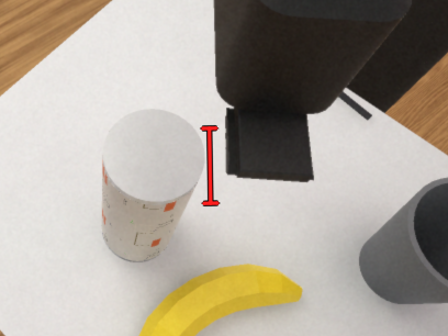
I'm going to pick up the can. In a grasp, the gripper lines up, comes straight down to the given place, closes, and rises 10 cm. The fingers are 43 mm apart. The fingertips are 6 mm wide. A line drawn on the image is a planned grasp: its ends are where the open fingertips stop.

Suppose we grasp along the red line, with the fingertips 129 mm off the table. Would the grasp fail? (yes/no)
yes
